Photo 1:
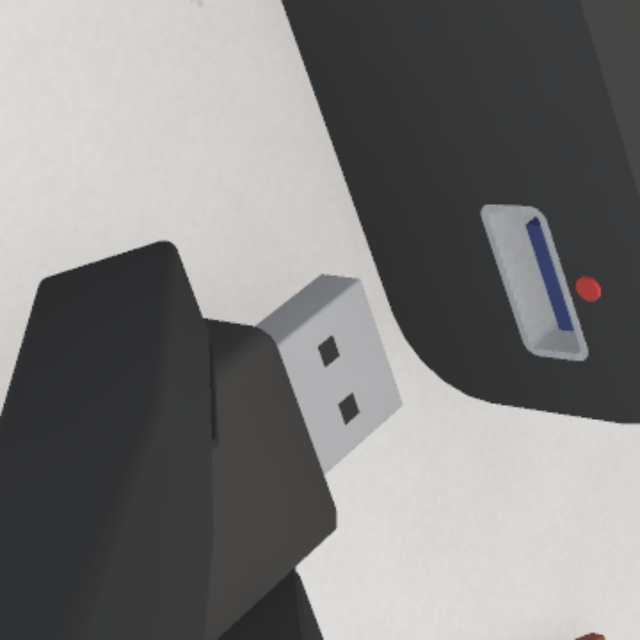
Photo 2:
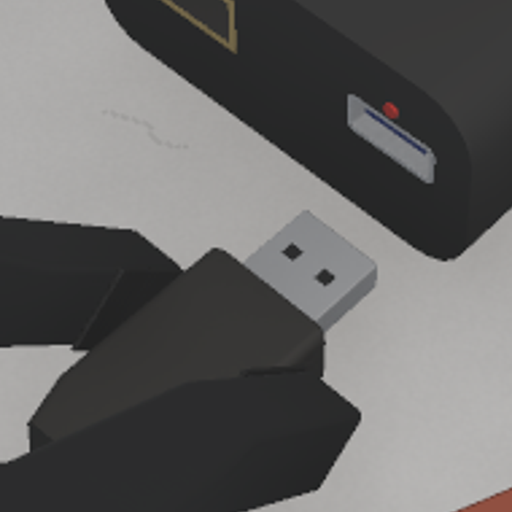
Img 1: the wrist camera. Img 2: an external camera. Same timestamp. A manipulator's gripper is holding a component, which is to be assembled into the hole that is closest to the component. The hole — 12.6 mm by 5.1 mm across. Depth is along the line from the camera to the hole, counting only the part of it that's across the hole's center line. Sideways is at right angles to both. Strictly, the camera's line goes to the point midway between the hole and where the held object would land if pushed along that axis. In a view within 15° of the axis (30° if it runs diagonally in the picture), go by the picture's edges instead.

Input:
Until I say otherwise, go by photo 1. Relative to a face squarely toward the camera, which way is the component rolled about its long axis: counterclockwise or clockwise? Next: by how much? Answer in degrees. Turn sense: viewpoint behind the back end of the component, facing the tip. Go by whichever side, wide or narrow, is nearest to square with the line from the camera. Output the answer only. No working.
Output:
Clockwise, 33 degrees
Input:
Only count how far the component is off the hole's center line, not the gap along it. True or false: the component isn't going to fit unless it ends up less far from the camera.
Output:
True
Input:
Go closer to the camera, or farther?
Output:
Closer.
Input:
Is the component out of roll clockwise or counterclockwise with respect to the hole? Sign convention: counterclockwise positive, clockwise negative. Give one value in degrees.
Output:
-1
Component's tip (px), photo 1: [363, 338]
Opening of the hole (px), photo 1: [534, 282]
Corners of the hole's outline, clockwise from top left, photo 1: [486, 211], [537, 214], [582, 354], [531, 347]
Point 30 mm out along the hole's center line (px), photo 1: [288, 500]
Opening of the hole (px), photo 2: [390, 138]
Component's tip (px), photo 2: [341, 246]
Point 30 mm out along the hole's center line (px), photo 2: [208, 294]
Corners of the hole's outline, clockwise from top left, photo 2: [352, 97], [430, 153], [428, 180], [351, 124]
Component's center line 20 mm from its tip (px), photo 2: [221, 352]
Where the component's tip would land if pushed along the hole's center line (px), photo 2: [392, 201]
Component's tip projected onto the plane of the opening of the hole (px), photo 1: [431, 282]
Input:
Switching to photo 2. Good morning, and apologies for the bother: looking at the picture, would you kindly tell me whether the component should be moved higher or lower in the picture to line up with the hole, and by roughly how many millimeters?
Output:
Higher, by 6 mm
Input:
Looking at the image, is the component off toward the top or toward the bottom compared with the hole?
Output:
It's off toward the bottom of the image.
